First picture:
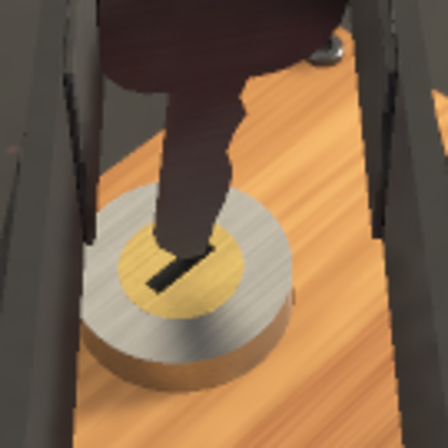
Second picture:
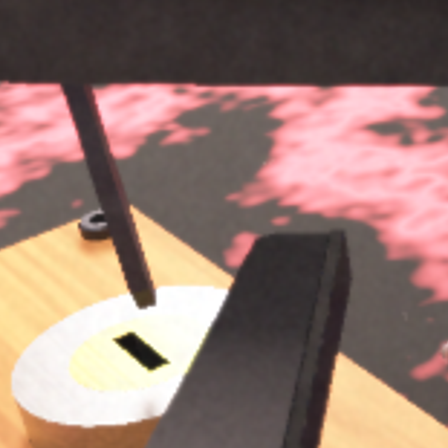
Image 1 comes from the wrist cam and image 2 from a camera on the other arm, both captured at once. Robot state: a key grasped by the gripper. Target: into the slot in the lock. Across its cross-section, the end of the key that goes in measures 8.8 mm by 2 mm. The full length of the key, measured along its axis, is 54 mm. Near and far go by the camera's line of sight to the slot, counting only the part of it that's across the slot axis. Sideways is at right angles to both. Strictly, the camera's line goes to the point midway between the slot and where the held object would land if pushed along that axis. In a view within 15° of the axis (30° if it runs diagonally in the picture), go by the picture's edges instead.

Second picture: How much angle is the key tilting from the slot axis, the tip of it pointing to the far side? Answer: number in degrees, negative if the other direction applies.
-9.5
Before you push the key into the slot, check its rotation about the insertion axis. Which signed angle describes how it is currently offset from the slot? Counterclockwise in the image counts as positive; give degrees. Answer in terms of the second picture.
-23.0°
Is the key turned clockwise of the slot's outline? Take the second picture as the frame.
Yes.
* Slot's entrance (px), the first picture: [180, 265]
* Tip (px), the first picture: [189, 251]
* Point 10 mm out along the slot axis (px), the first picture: [176, 212]
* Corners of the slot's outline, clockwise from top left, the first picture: [144, 283], [202, 237], [216, 248], [158, 295]
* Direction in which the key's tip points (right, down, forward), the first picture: [-0.11, 0.81, 0.58]
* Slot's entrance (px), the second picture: [140, 351]
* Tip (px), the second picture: [148, 304]
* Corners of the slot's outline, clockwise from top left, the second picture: [111, 340], [132, 330], [171, 363], [149, 373]
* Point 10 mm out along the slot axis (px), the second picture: [116, 269]
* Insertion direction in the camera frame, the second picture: [0.09, 0.85, 0.53]
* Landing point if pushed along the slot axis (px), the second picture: [159, 343]
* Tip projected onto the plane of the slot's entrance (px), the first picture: [191, 276]
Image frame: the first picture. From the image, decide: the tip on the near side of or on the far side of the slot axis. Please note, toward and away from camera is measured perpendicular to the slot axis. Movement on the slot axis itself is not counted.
Near side
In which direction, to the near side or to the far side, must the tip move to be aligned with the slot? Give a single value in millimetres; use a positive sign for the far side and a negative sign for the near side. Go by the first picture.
+2
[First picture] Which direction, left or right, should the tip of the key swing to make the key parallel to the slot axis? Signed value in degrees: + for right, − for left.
+8.2
